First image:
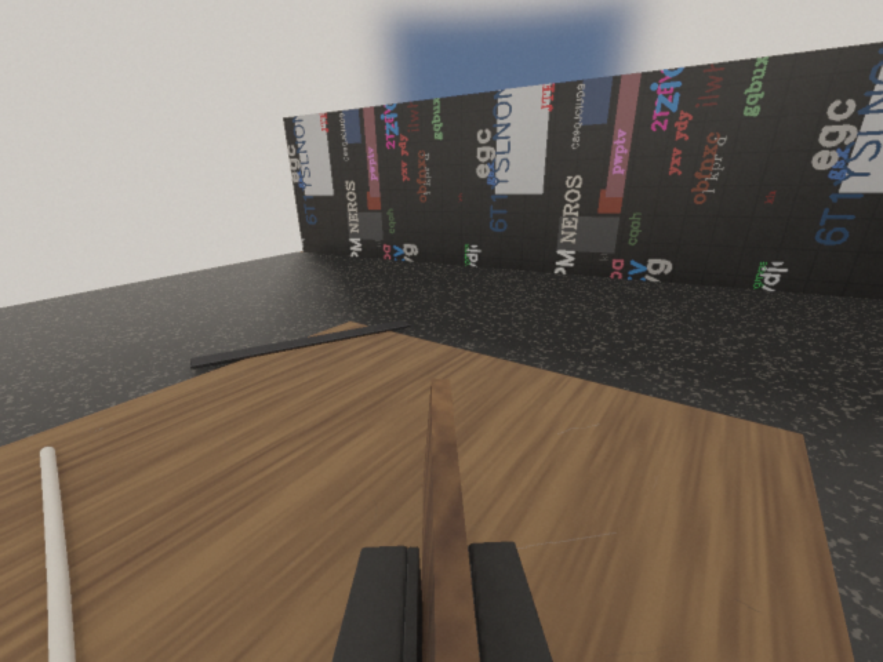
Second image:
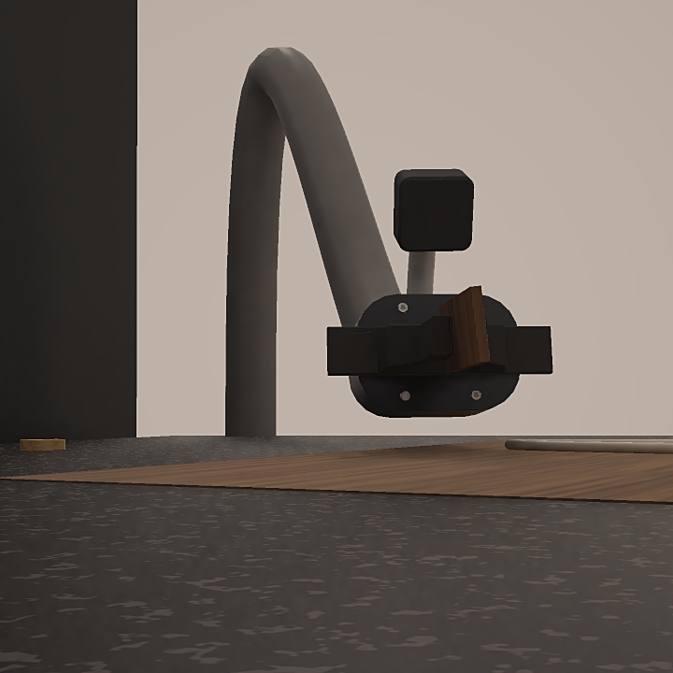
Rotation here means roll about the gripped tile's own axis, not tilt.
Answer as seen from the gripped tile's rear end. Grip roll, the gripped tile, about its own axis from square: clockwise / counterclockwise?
clockwise
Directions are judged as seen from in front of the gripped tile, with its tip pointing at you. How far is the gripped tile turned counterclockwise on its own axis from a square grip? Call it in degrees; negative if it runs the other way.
5.6
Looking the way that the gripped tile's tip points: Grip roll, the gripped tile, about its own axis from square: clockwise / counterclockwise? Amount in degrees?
clockwise, 5.6 deg
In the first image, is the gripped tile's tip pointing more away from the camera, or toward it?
away
